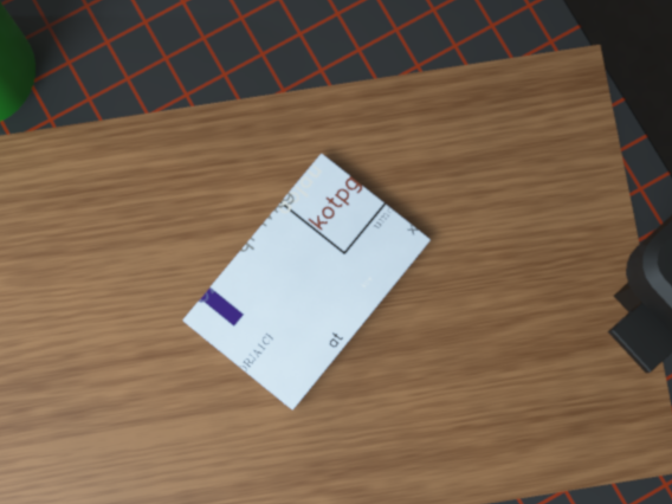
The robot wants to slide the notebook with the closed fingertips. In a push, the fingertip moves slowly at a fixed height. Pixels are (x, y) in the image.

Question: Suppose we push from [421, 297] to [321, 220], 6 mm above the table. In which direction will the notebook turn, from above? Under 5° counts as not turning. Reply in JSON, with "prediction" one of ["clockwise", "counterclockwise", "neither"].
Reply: {"prediction": "counterclockwise"}
